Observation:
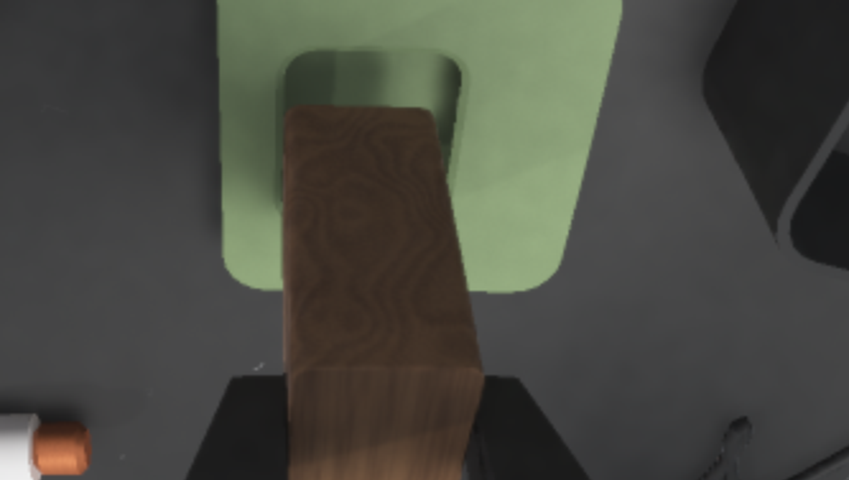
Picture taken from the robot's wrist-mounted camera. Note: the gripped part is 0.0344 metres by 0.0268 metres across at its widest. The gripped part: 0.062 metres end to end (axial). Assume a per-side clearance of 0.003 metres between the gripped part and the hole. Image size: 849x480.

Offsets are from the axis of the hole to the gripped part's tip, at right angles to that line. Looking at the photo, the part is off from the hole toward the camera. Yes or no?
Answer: No
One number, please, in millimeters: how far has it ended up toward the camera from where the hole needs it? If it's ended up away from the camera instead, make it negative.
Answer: -1.5 mm
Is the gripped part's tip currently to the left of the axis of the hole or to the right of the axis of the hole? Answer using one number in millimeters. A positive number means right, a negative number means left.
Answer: -3.5
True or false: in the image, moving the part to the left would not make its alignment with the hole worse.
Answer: False
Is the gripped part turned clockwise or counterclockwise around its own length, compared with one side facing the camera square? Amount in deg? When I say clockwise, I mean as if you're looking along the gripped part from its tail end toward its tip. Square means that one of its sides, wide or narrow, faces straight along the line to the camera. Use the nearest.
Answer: clockwise, 8°
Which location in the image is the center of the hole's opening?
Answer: (368, 143)
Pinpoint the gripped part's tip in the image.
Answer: (354, 180)
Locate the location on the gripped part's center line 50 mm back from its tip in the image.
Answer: (373, 383)
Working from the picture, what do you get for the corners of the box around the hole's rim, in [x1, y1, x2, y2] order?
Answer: [281, 52, 466, 224]
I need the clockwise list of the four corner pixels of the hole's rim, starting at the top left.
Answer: (285, 52), (466, 56), (441, 224), (281, 222)
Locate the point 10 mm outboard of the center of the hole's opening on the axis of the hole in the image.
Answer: (373, 175)
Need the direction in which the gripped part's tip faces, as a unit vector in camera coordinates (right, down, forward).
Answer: [0.01, -0.76, 0.65]
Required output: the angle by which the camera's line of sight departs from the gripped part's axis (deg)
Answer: 38°
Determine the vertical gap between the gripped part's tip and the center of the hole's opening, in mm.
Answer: 9.2 mm
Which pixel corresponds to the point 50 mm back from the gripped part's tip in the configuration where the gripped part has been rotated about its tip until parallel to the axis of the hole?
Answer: (376, 383)
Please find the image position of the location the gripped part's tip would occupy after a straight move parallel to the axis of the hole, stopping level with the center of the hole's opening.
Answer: (351, 151)
